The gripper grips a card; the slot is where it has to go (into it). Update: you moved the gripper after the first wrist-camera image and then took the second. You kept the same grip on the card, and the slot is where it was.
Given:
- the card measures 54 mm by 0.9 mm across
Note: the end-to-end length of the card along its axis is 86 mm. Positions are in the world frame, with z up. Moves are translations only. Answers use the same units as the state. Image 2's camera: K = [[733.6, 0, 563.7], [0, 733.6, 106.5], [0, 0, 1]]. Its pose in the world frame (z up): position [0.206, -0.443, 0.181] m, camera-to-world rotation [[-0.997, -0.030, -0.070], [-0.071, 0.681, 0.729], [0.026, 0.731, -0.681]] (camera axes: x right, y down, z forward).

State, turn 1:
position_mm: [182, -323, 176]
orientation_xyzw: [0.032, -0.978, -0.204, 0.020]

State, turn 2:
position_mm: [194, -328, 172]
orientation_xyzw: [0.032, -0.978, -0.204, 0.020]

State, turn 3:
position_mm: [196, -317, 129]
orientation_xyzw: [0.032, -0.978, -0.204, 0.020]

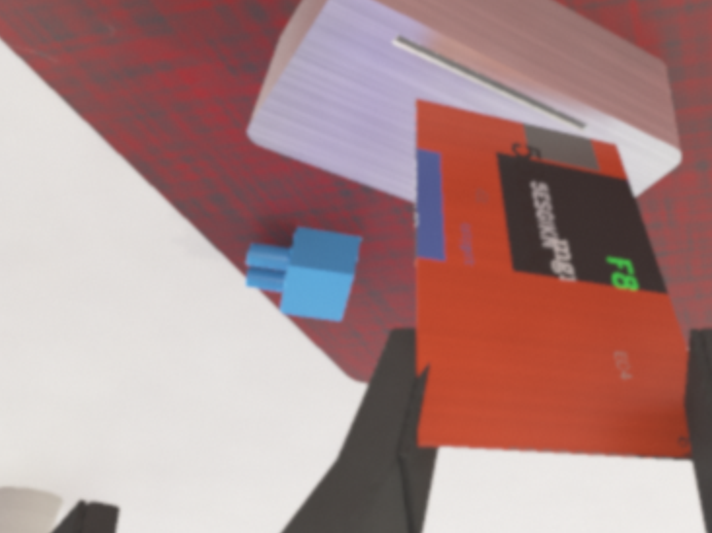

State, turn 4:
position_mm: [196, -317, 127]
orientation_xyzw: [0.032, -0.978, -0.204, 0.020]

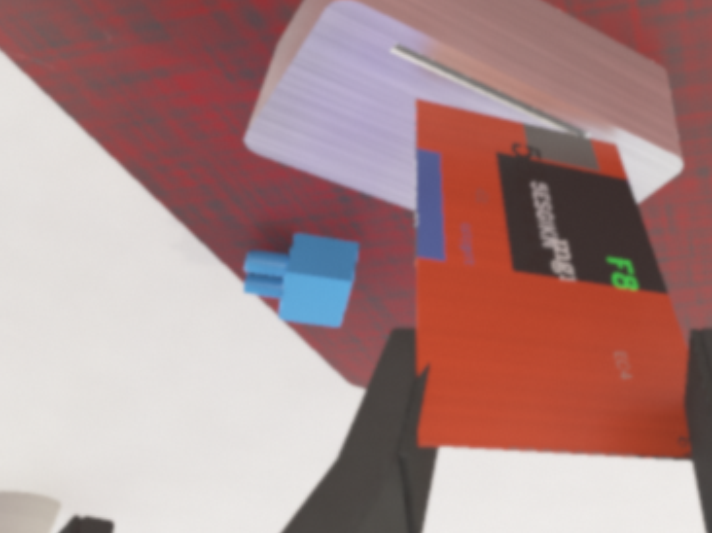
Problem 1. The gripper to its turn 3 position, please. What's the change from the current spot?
[0, 0, 2]
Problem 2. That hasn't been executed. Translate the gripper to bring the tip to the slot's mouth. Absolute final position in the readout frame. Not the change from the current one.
[202, -324, 124]
